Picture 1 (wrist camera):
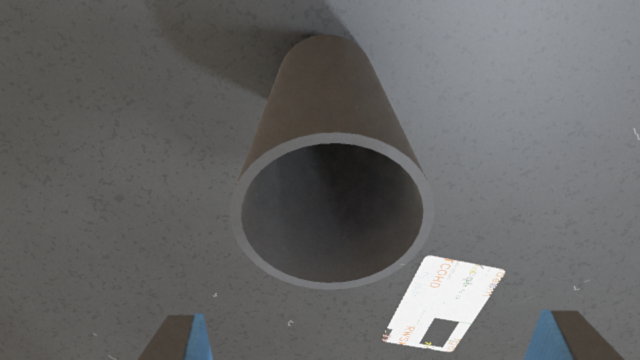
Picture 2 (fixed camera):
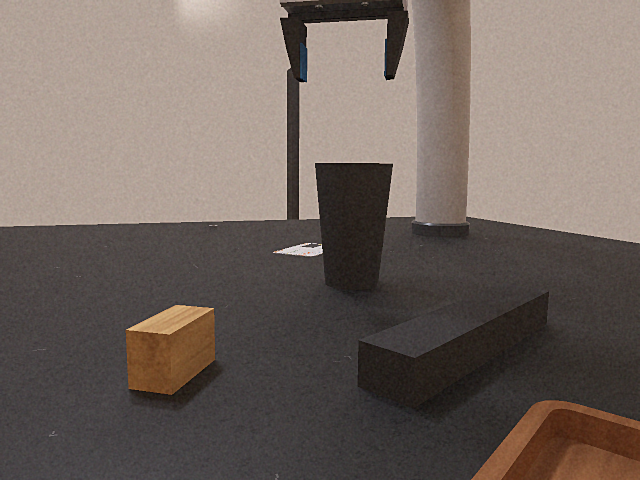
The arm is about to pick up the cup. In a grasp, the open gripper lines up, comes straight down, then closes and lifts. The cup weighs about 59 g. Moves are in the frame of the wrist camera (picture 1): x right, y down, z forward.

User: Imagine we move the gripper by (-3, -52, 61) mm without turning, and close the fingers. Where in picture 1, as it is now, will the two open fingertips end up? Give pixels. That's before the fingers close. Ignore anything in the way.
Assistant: (241, 115) and (442, 113)

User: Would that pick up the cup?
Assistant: No.

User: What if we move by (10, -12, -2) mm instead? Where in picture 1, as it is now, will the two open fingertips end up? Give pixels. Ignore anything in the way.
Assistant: (256, 281) and (584, 277)

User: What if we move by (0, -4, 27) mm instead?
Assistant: (232, 293) and (486, 291)

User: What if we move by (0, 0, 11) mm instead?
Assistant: (220, 326) and (510, 322)

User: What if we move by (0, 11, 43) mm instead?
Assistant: (242, 334) and (468, 332)
